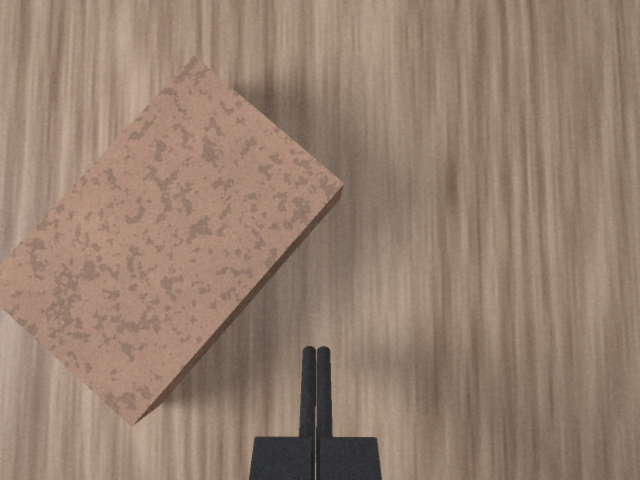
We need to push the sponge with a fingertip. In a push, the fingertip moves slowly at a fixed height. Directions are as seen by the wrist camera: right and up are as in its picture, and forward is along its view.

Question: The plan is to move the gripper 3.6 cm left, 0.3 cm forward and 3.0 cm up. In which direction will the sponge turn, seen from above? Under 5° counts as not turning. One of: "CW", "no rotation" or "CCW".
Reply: no rotation

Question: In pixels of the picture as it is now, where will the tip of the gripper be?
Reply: (209, 267)

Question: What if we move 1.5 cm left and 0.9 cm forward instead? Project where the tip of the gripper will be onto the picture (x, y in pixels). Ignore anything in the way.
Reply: (273, 351)

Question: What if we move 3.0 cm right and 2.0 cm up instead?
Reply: (407, 298)

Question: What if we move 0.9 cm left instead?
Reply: (289, 358)
